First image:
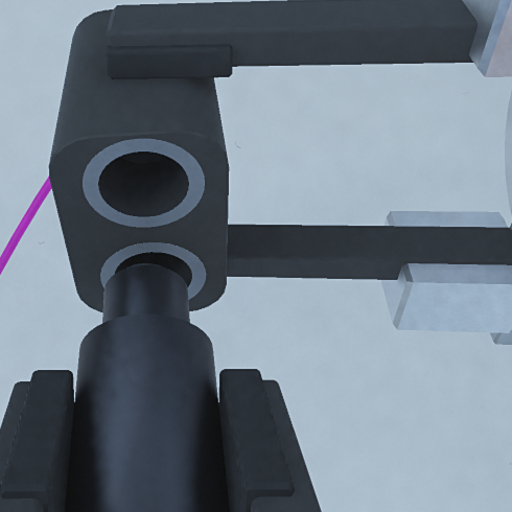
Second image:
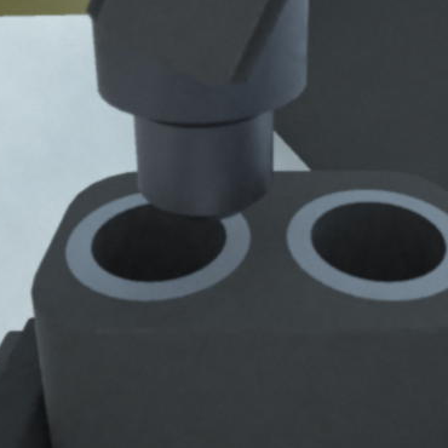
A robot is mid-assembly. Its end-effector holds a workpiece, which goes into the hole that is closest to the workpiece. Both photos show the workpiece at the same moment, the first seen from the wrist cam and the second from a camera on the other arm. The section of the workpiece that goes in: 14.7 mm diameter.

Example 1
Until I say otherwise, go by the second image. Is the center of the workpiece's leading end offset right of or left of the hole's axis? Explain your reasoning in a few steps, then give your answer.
Tip at [206, 195], hole at [159, 238]
Gap along the axis ≈ 4.9 mm
Pushed straight in, it lands at [207, 233]
Its miss has a component of 48.4 px right
Scale that way ≈ 9.0 px/mm
Offset = 48.4 / 9.0 = 5.4 mm
=> right

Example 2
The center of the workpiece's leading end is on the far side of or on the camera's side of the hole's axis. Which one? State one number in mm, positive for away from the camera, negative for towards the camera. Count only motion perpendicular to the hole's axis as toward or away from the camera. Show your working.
The second image: tip at [206, 195], hole at [159, 238]
The first image: tip at [146, 281], hole at [153, 277]
Let g be the gap along the axis, d the offset away from the second image's camera, and s the offset to the right in the second image
s ≈ 5.4 mm
In the second image it looks 4.1 mm out along the axis: 0.82 g + 0.57 d - 0.02 s = 4.1
In the first image it looks -1.3 mm across the axis (right is positive): -0.98 d - 0.19 s = -1.3
Solving: g = 4.9 mm, d = 0.3 mm
=> 0.3

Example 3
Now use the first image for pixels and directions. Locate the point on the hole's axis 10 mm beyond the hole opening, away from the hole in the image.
[154, 323]

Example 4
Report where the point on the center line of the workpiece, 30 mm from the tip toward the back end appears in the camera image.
[146, 457]

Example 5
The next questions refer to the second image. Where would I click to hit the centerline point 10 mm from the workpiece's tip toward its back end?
[204, 112]

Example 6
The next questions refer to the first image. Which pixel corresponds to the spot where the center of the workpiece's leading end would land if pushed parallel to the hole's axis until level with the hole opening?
[145, 259]

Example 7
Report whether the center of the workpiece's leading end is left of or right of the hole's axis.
left

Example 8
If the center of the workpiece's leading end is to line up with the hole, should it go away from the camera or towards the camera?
away

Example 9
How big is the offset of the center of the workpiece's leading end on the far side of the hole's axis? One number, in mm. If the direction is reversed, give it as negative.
-5.2
